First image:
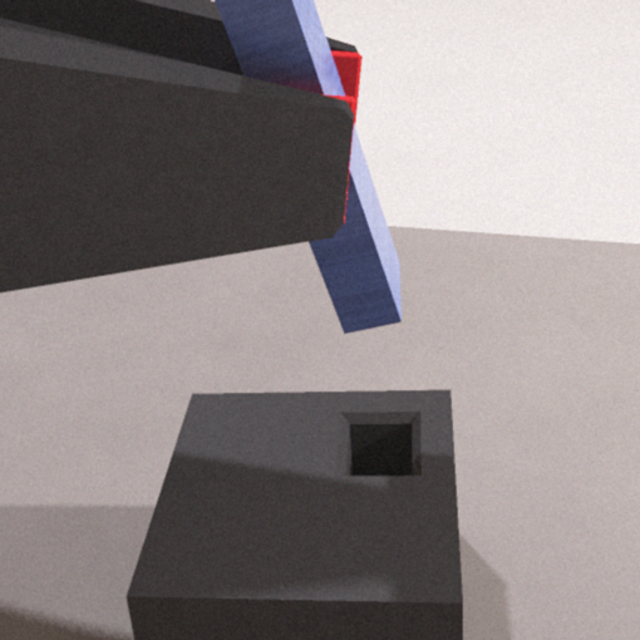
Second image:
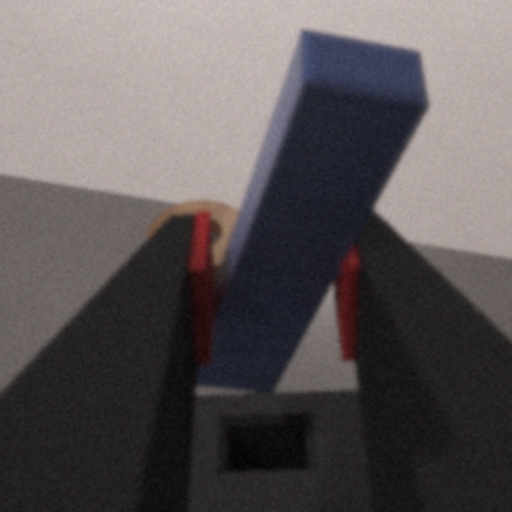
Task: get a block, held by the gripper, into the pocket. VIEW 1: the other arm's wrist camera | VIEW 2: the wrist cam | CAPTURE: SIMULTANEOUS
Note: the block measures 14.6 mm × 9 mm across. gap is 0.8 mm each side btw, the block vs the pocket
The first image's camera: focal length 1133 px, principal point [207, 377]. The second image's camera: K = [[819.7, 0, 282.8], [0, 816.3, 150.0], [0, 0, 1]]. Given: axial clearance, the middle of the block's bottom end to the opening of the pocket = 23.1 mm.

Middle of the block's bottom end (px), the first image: [373, 301]
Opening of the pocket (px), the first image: [379, 442]
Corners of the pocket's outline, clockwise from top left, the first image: [349, 416], [411, 416], [411, 470], [344, 470]
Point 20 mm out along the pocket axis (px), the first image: [374, 334]
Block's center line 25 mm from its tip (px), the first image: [328, 174]
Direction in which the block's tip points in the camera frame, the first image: [0.35, 0.69, 0.63]
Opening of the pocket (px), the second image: [266, 442]
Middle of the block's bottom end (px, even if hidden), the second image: [232, 368]
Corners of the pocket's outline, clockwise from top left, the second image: [226, 421], [306, 418], [308, 465], [225, 468]
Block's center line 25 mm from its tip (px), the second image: [263, 298]
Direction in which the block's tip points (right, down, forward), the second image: [-0.24, 0.64, 0.73]
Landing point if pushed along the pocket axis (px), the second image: [238, 444]
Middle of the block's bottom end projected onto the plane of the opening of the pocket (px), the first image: [378, 424]
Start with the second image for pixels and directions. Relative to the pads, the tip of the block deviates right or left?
Left
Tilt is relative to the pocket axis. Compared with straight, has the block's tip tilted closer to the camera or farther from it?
Farther from the camera.
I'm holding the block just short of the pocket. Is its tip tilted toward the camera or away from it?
Away from the camera.
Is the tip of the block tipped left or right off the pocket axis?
Left
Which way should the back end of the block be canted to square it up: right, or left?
It should be canted left.
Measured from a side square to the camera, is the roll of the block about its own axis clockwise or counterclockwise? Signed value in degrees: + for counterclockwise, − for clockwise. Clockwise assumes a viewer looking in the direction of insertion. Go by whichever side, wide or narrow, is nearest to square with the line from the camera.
+19
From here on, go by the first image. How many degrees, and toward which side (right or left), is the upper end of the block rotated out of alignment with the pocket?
13° to the left
